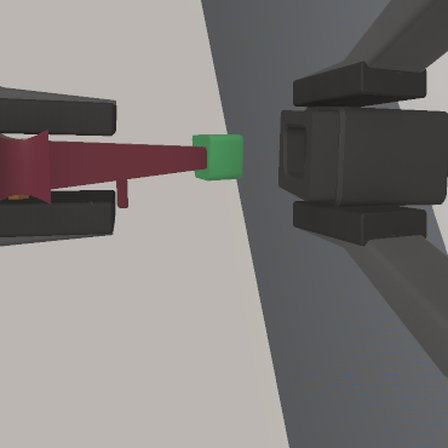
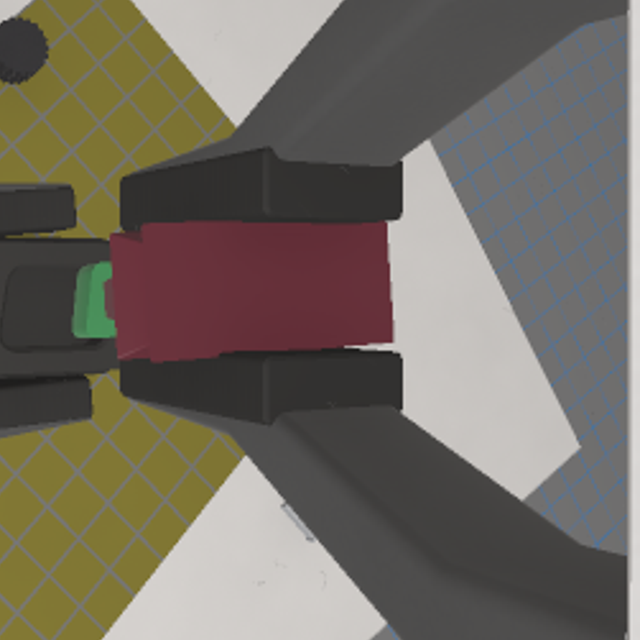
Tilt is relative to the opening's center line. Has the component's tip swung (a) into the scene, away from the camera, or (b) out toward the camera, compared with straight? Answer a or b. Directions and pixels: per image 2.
a

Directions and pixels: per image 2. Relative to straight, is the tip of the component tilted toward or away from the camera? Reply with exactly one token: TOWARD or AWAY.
AWAY

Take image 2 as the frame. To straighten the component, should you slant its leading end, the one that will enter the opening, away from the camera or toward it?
toward

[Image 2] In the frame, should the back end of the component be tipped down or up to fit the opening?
down

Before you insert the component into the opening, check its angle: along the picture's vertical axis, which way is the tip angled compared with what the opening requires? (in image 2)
Down

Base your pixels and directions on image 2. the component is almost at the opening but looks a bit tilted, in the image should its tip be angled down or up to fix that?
its tip should be angled up.

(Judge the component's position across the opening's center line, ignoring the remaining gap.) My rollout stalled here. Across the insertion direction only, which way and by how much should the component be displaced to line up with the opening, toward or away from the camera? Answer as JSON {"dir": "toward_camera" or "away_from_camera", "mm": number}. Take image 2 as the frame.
{"dir": "toward_camera", "mm": 5.2}

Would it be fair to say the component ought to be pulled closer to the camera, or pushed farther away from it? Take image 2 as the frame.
pulled

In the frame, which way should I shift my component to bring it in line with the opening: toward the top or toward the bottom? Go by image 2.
bottom

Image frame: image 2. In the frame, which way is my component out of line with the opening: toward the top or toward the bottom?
top

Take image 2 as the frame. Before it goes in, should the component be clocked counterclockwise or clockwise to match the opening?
clockwise

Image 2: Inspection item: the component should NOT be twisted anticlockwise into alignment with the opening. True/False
True
